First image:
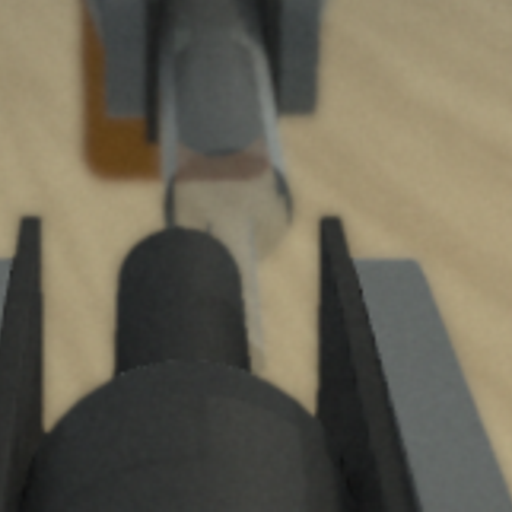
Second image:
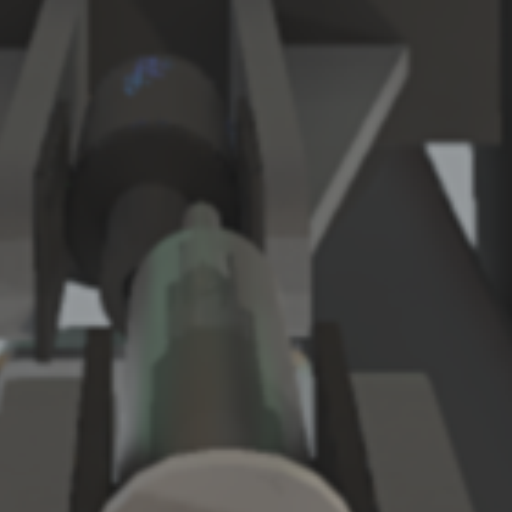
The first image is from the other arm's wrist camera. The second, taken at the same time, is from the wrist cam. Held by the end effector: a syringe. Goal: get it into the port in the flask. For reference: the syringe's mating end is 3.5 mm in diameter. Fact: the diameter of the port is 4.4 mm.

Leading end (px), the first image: (244,362)
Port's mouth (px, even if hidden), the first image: (178,285)
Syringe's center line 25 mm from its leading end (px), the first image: (226,192)
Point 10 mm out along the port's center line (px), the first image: (176,214)
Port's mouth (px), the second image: (148,292)
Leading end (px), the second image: (201,221)
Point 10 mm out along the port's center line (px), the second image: (147,331)
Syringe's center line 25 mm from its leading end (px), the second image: (206,317)
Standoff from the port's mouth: 1 mm
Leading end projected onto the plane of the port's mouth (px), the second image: (201,217)
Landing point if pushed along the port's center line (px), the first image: (245,371)
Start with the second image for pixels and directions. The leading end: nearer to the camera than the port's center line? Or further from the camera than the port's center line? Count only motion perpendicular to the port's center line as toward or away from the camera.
Nearer
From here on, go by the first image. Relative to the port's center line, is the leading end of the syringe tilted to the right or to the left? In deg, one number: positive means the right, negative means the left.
0.0
